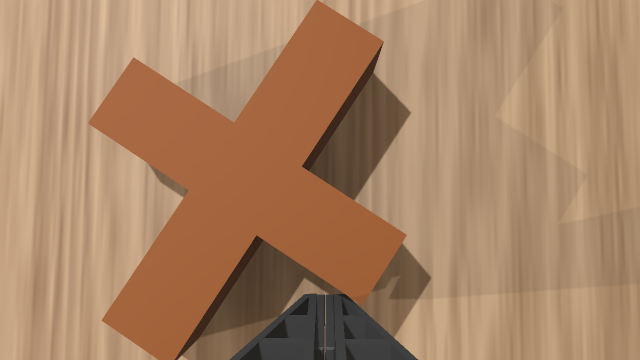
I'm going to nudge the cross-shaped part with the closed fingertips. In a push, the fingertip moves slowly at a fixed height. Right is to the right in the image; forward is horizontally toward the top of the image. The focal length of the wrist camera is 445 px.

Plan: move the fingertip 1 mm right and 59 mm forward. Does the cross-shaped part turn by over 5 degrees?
Yes
